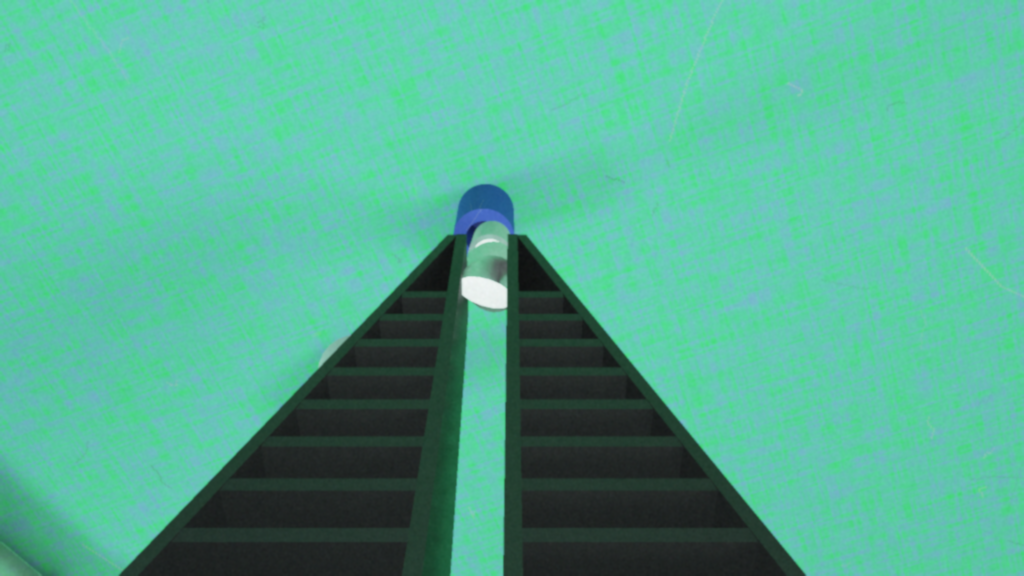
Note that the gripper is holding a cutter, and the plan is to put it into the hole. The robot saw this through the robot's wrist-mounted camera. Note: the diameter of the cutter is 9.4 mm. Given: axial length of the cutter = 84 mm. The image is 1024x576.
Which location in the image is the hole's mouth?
[483, 238]
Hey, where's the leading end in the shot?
[492, 239]
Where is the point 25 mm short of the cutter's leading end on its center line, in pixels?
[490, 250]
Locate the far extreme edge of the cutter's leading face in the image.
[491, 253]
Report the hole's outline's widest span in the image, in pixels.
36
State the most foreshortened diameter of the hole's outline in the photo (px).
34
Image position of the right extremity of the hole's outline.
[501, 239]
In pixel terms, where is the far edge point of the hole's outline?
[482, 255]
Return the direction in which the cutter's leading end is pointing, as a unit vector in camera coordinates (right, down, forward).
[-0.01, -0.16, 0.99]
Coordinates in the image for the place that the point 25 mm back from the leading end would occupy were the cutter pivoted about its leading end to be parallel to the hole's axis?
[490, 275]
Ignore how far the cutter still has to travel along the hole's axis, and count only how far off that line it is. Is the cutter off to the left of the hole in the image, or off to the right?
It's off to the right.
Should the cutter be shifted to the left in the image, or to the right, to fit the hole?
It should be shifted to the left.
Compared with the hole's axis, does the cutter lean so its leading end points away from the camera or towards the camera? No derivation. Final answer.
away
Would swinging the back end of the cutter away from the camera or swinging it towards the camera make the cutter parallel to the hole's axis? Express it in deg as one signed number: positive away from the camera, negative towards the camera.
13
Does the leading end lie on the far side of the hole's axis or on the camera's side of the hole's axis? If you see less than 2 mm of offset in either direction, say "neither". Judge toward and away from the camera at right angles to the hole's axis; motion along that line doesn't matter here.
camera's side
